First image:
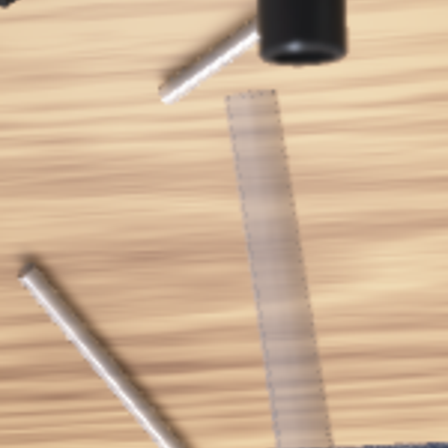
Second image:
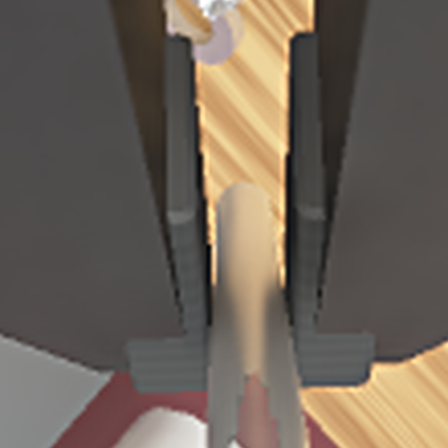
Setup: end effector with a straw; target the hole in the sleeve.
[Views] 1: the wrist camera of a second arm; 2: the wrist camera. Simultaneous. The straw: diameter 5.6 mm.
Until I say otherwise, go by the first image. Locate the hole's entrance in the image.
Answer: [303, 57]
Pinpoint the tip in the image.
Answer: [250, 94]
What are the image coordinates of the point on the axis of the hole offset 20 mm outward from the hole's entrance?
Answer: [309, 271]
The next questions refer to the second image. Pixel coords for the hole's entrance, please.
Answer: [135, 211]
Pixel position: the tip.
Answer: [243, 209]
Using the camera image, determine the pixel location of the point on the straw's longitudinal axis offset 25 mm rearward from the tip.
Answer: [246, 253]
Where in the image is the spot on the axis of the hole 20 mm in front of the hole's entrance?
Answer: [125, 280]
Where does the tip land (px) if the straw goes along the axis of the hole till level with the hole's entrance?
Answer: [243, 204]
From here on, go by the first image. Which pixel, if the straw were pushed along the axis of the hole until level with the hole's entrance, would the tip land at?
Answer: [250, 79]
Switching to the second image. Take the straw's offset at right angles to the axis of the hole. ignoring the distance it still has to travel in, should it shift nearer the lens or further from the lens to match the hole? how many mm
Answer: further from the lens, 1.6 mm
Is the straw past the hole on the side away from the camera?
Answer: No
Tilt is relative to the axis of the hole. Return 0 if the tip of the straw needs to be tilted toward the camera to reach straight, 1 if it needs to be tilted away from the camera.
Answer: 0
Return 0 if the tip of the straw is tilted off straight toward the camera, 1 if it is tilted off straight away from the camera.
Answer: 1
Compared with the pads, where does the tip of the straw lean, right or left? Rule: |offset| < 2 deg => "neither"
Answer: neither
